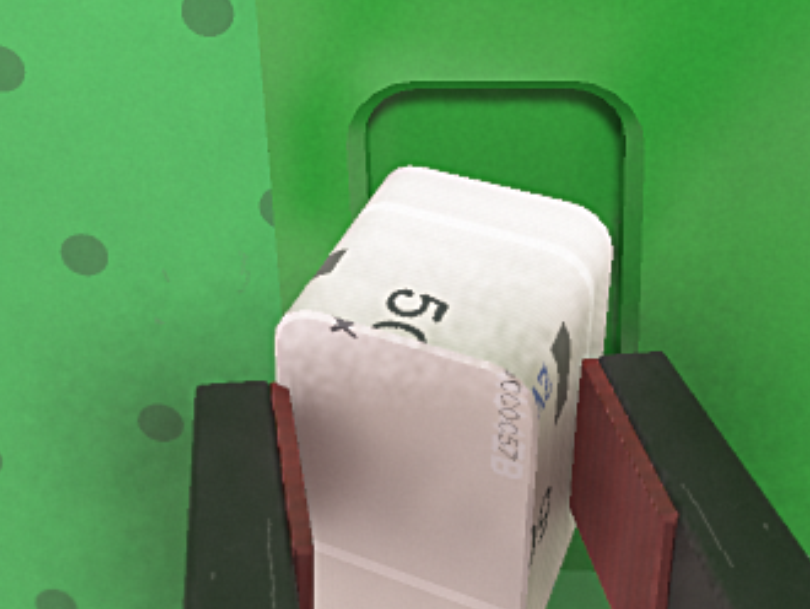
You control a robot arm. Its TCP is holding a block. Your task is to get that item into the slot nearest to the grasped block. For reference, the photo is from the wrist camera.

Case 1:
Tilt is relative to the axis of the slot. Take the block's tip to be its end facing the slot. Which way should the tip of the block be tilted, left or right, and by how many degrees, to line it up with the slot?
Left, 18 degrees
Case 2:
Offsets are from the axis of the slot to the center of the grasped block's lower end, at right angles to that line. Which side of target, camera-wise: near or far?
Far.
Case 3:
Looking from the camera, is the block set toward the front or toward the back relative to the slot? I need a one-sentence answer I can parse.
It is set toward the back.
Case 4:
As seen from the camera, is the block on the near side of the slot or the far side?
far
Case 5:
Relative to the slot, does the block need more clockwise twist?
No.
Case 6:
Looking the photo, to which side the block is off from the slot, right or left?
Left
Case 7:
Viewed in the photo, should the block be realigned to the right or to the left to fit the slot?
Right
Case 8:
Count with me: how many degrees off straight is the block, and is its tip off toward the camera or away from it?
3 degrees, toward the camera.
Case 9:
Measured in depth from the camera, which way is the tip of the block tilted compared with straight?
Toward the camera
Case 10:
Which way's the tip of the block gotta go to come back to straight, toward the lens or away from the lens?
Away
